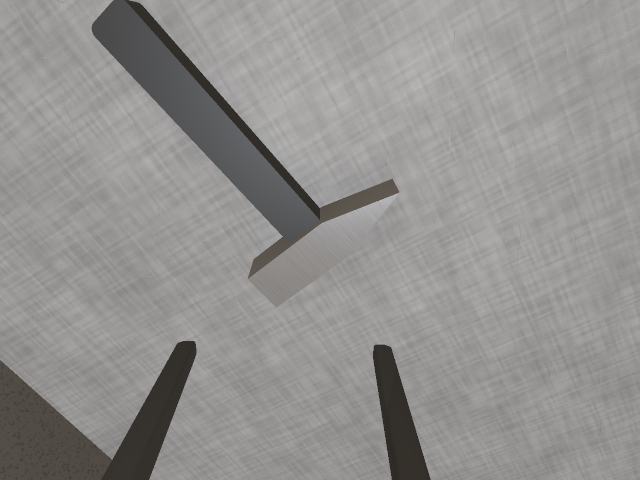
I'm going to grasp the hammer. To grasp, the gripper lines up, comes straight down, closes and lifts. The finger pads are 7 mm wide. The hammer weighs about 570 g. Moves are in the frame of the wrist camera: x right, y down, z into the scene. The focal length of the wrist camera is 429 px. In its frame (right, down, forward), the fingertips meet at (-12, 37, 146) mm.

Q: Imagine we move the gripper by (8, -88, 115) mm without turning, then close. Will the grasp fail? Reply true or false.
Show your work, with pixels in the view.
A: Open fingertips: (264, 154) and (363, 156)
Their height above the table: 10 mm
Way in: a finger hits the hammer at (260, 153).
Answer: true

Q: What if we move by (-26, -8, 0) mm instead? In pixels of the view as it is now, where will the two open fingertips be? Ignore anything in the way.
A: (120, 323) and (297, 326)

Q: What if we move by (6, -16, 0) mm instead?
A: (214, 299) and (391, 303)

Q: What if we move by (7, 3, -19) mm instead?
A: (202, 372) and (405, 376)

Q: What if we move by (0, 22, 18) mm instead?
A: (208, 393) and (366, 396)
